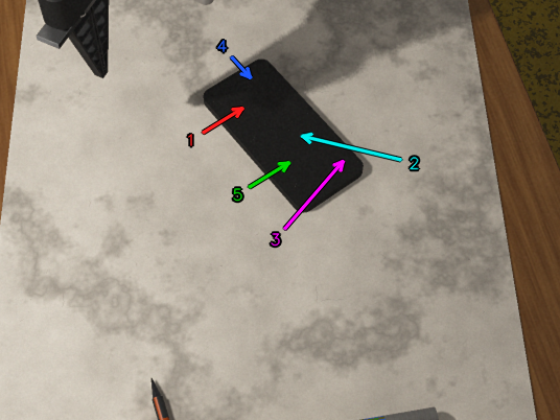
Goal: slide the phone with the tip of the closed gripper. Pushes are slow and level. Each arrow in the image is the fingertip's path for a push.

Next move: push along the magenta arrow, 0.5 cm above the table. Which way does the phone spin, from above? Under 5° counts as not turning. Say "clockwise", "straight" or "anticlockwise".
anticlockwise
